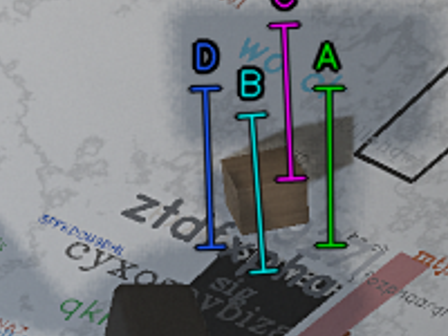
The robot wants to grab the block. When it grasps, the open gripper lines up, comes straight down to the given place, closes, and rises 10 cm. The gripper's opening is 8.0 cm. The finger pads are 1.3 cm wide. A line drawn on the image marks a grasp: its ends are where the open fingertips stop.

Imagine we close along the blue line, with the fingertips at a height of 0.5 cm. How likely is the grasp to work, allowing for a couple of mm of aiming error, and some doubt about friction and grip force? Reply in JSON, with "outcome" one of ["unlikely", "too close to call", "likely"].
{"outcome": "unlikely"}
